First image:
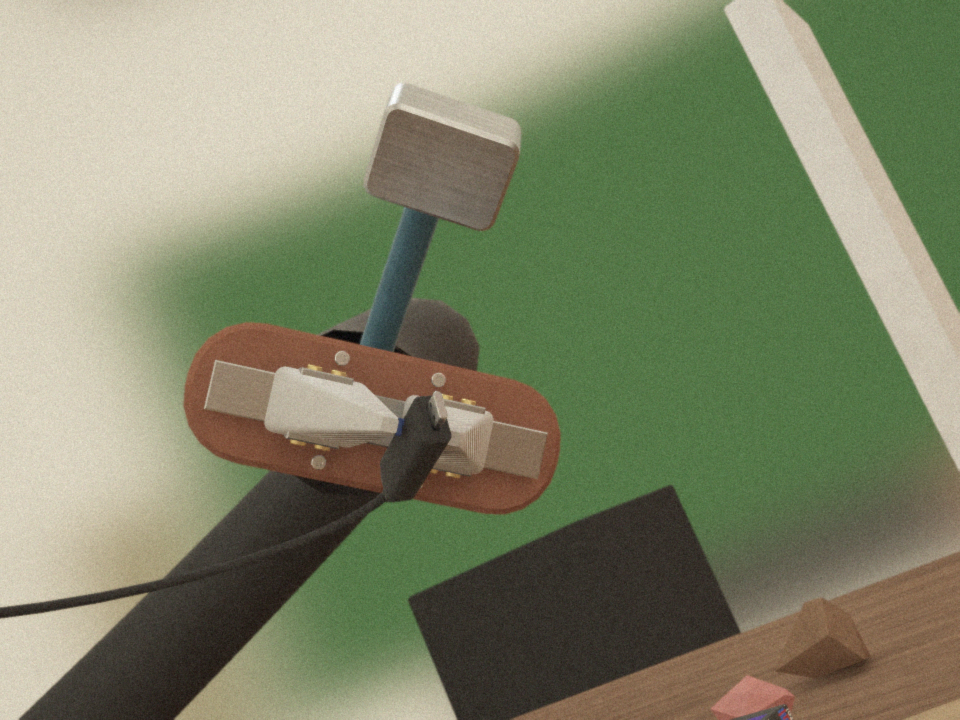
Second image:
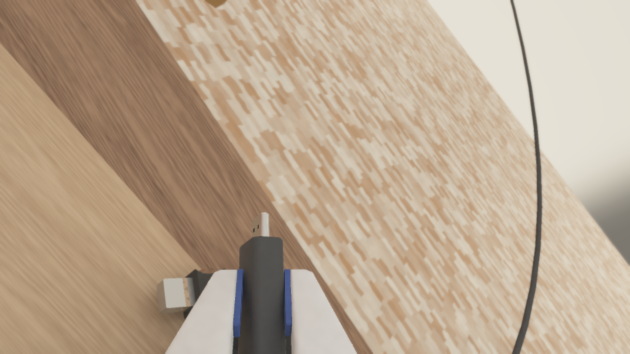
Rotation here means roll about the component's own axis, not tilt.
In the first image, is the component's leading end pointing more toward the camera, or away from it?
toward
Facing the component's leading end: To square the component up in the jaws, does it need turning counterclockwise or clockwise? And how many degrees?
19 deg clockwise
